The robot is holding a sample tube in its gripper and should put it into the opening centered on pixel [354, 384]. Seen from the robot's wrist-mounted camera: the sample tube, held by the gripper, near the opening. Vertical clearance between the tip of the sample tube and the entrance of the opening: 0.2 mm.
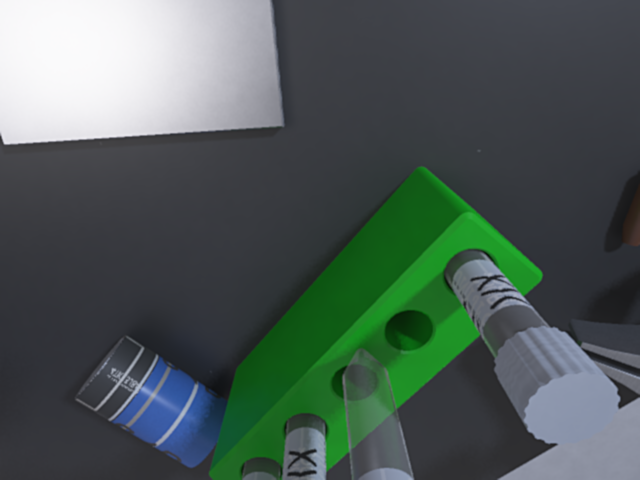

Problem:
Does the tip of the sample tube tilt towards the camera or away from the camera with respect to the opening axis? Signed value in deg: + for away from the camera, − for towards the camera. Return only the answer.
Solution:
0
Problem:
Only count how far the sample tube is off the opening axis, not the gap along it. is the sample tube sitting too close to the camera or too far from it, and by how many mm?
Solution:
too close to the camera, 12 mm
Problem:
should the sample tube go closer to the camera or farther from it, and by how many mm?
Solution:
farther from the camera, 12 mm
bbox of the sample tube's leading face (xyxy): [356, 348, 366, 357]
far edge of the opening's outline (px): (357, 402)
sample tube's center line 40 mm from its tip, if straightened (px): (377, 460)
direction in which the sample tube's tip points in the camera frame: [-0.01, -0.37, 0.93]
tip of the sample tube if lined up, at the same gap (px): (354, 384)
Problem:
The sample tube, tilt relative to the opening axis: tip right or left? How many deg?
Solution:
0 degrees
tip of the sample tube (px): (361, 352)
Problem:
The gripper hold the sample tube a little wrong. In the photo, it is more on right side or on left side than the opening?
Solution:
Right side
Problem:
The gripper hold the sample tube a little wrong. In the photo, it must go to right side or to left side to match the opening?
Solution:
Left side
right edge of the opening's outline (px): (377, 381)
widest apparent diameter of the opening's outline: 46 px
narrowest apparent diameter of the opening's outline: 36 px
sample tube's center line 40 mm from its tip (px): (379, 459)
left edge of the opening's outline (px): (331, 387)
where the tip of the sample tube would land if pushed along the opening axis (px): (361, 352)
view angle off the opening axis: 41 degrees
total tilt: 1 degree
